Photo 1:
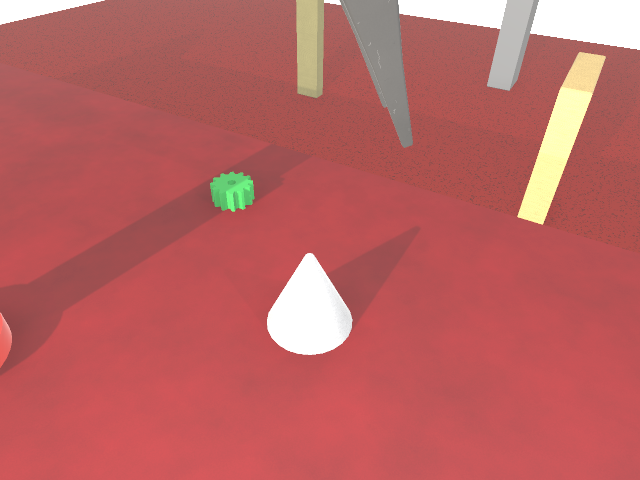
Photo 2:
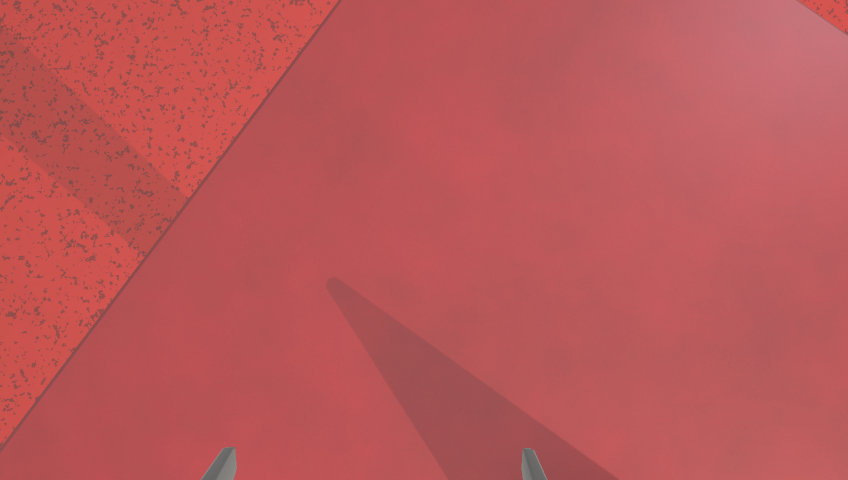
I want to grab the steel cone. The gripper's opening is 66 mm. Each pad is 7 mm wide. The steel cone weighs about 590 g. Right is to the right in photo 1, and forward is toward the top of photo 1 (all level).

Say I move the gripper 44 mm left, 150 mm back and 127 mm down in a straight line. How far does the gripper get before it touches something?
About 156 mm
